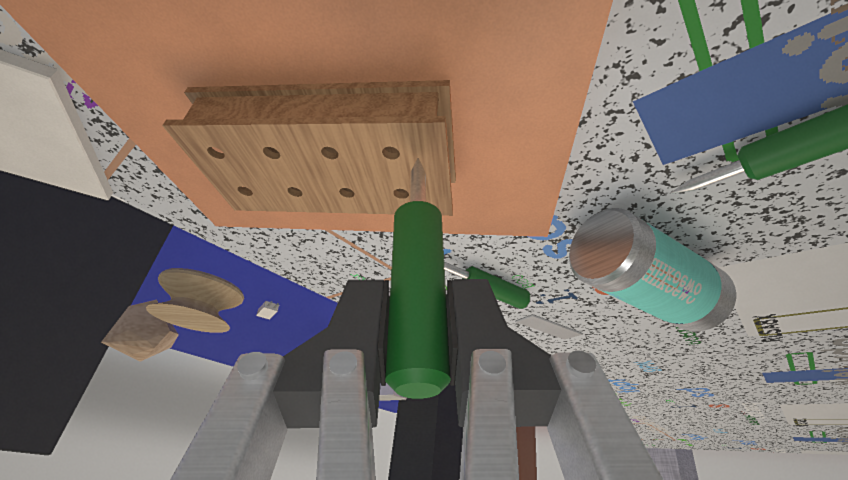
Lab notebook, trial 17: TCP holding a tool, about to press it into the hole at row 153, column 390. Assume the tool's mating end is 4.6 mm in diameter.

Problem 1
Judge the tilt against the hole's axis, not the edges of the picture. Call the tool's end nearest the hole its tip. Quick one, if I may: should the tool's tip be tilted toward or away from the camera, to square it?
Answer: Toward

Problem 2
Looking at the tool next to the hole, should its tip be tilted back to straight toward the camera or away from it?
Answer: Its tip should be tilted back toward the camera.

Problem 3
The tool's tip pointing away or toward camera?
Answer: away

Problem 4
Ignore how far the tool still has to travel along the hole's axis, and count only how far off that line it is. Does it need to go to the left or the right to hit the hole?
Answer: left

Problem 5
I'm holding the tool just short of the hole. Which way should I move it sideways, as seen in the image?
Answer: Left.

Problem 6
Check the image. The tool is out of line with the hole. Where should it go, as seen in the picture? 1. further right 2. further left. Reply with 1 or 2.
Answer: 2

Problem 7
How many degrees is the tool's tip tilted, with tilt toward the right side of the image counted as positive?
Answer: -5.3°

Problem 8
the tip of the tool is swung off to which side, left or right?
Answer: left

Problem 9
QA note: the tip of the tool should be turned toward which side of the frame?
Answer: Right
